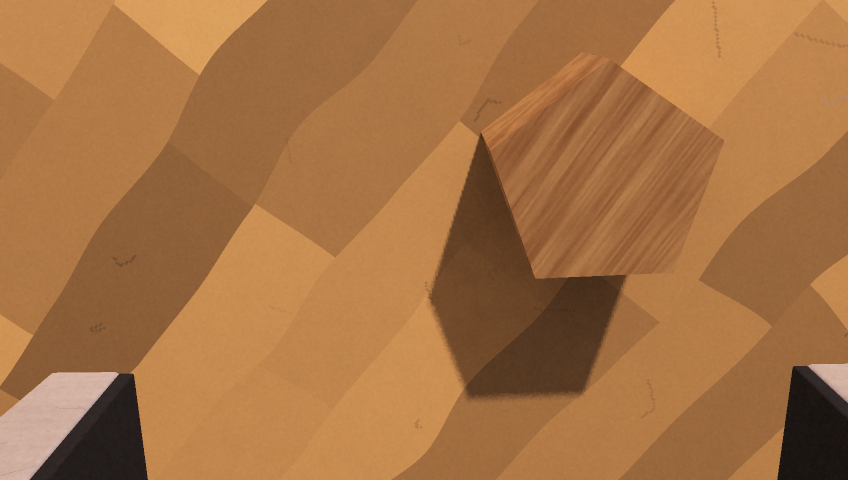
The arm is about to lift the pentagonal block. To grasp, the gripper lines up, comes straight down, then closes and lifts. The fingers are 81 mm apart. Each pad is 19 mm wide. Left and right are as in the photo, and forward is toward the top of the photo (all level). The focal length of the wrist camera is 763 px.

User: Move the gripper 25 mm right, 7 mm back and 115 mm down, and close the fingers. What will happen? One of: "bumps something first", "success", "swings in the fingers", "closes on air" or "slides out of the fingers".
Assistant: success

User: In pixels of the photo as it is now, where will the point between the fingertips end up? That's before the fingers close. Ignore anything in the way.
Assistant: (533, 238)

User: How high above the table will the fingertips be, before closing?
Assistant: 17 mm

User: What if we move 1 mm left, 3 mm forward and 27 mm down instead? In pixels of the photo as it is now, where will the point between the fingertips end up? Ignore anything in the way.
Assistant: (450, 329)
